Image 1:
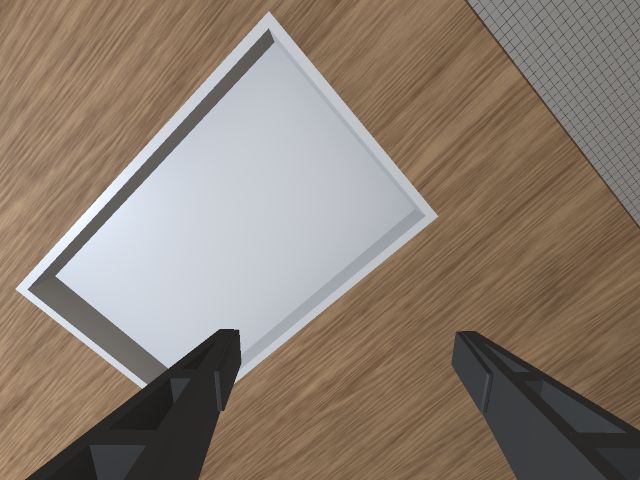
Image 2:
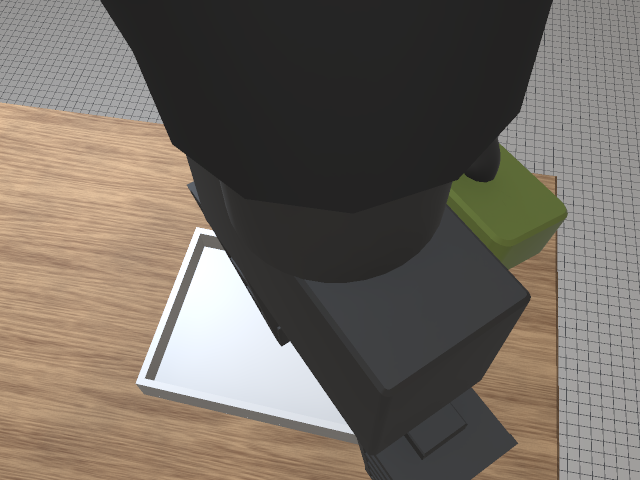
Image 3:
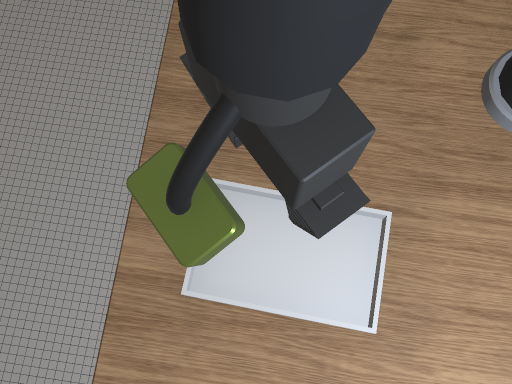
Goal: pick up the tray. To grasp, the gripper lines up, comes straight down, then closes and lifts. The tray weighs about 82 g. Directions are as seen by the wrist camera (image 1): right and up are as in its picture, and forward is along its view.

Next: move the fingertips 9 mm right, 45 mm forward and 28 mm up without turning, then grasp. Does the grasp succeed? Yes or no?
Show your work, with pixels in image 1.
Open fingertips: [283, 256] and [433, 257]
Their height above the table: 15 mm
Way in: clear.
The fingers overlap it by 5 mm from their tips.
Width at the pads: 18 mm
Once gripped, the pads press on it head-on.
Weight: about 82 g
Center of mass: [228, 244], 73 mm horizontally from the middle of where it's gripped
The pads can hold that.
Answer: Yes

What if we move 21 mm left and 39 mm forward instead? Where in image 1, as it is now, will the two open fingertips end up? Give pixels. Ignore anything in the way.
[216, 318] and [372, 319]

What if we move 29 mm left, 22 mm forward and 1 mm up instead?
[183, 325] and [360, 326]
